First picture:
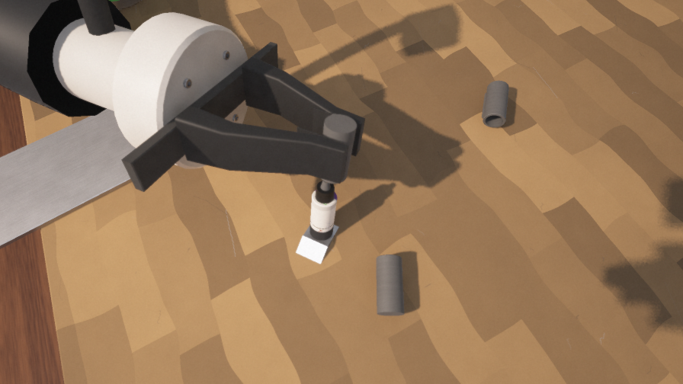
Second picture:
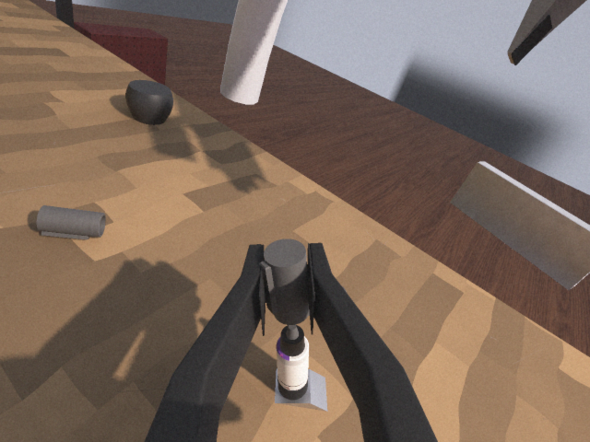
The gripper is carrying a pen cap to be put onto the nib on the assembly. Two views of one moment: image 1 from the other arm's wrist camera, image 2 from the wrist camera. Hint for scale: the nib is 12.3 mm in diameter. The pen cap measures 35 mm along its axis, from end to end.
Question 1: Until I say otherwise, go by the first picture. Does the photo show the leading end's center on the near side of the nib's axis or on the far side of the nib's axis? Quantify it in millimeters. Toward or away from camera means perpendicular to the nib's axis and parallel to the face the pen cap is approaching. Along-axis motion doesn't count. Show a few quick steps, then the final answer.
The first picture: leading end at [332, 174], nib at [326, 180]
The second picture: leading end at [291, 310], nib at [292, 326]
Let g be the gap along the axis, d the offset away from the first picture's camera, and s the offset to the right in the first picture
s ≈ 3.4 mm
In the first picture it looks 4.1 mm out along the axis: 0.69 g + 0.73 d - 0.01 s = 4.1
In the second picture it looks -0.2 mm across the axis (right is positive): -0.94 d - 0.35 s = -0.2
Solving: g = 7.1 mm, d = -1.1 mm
So: Near side, 1.1 mm
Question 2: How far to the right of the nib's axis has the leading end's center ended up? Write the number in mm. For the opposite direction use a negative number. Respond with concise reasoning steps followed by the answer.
Leading end at [332, 174], nib at [326, 180]
Gap along the axis ≈ 7.1 mm
Pushed straight on, it lands at [331, 182]
Its miss has a component of 5.7 px right
Scale that way ≈ 1.67 px/mm
Offset = 5.7 / 1.67 = 3.4 mm
So: 3.4
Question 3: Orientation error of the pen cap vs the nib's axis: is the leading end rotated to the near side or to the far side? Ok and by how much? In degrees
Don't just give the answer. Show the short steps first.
If it were straight, the pen cap would be seen about 45° from end-on
It's seen about 48° from end-on
Its rear end leans 48 - 45 = 3° to the far side, so its leading end points to the near side
So: Near side, 3°
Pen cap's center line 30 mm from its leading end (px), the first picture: [339, 132]
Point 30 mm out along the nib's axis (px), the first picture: [329, 142]
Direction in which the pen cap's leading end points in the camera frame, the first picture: [-0.13, 0.71, 0.70]
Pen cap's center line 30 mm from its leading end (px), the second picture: [285, 262]
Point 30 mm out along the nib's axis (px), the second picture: [292, 280]
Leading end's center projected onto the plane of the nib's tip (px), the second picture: [291, 320]
